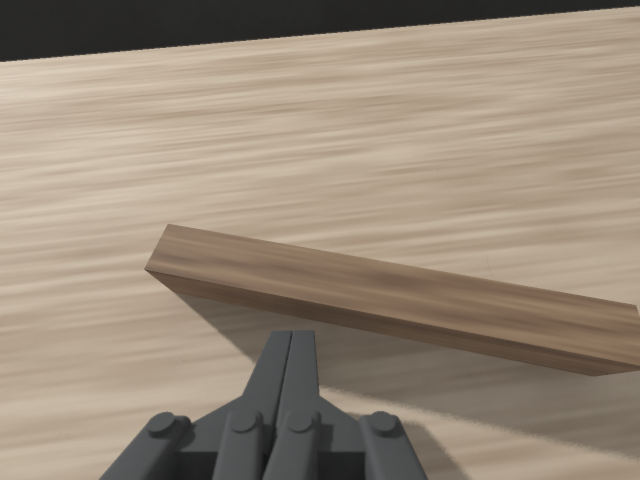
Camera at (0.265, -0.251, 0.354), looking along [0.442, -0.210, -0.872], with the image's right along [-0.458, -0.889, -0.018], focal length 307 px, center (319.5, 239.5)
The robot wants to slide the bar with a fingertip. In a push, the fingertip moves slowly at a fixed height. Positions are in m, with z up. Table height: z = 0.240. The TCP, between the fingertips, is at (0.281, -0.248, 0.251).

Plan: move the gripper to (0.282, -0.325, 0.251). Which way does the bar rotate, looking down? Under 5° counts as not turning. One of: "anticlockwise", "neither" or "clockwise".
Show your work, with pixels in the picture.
The push goes from (293, 362) to (481, 259).
In the picture, it goes mostly right.
The center of mass is at (374, 297).
The push's line passes below the center of mass.
Pushing right, below the center of mass, turns it counterclockwise.
Answer: anticlockwise
